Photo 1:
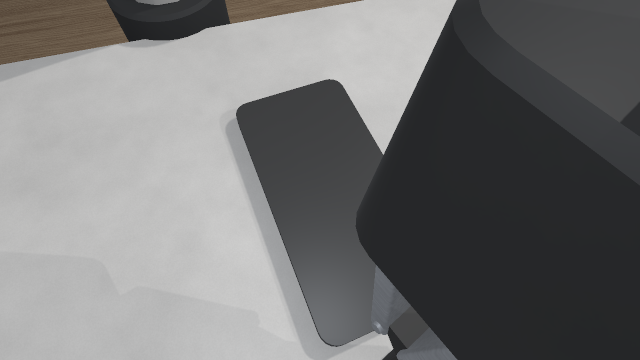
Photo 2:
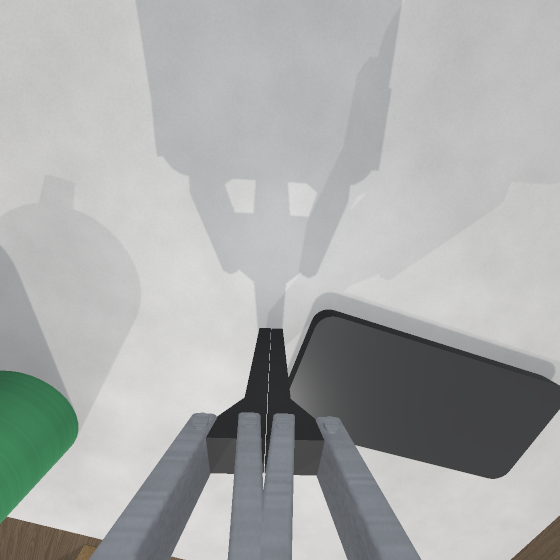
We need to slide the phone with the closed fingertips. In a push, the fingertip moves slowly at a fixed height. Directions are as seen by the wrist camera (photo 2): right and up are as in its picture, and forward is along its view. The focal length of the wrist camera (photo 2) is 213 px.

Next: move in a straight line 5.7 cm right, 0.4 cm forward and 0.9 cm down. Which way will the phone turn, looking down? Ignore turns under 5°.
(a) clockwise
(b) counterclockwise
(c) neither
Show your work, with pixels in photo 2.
The push goes from (270, 342) to (370, 356).
In photo 2, it goes mostly right.
The center of mass is at (418, 401).
The push's line passes above the center of mass.
Pushing right, above the center of mass, turns it clockwise.
Answer: a
